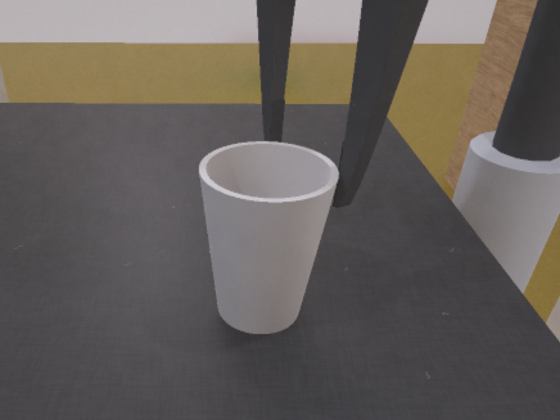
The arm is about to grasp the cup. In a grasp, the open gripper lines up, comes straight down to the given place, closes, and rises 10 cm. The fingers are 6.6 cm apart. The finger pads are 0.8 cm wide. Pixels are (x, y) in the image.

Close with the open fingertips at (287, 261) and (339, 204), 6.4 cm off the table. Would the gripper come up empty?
Yes
